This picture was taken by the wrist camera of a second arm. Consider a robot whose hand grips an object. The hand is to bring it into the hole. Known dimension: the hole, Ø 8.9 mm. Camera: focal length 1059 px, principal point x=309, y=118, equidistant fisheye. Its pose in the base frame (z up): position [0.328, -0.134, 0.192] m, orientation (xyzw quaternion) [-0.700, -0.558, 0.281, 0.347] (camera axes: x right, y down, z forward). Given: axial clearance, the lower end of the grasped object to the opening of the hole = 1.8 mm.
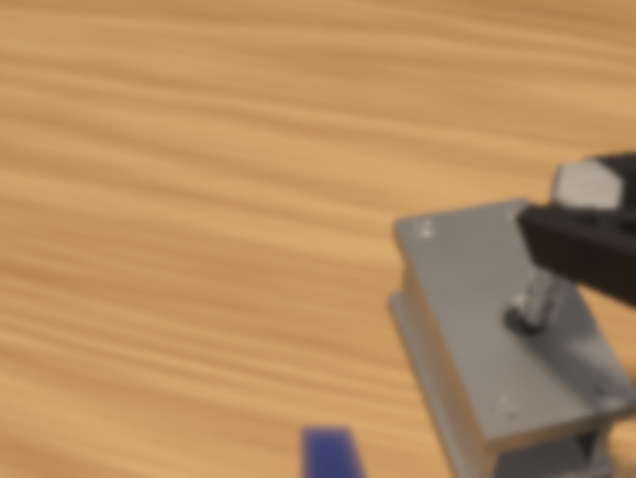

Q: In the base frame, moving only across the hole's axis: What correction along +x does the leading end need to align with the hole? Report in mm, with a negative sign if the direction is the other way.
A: -1.1
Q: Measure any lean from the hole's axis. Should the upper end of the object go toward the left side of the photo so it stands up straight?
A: Yes
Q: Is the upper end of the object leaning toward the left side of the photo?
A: No
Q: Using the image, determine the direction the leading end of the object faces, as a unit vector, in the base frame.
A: [-0.19, -0.01, -0.98]
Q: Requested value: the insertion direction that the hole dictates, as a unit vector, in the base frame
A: [0.00, 0.00, -1.00]
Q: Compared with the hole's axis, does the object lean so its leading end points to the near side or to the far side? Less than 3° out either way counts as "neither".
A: Far side
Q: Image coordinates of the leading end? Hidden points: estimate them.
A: x=538, y=312
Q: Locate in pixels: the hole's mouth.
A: x=525, y=316
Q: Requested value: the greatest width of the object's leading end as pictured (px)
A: 37 px
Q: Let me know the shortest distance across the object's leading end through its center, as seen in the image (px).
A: 30 px
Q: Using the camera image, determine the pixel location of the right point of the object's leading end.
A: x=555, y=316
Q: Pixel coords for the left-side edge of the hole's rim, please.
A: x=504, y=312
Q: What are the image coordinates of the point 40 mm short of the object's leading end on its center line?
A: x=587, y=191
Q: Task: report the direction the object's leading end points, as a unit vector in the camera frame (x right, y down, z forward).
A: [-0.05, 0.67, 0.74]
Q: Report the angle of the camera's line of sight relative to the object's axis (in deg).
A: 35°
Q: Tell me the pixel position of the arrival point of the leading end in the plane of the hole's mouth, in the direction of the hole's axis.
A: x=537, y=317
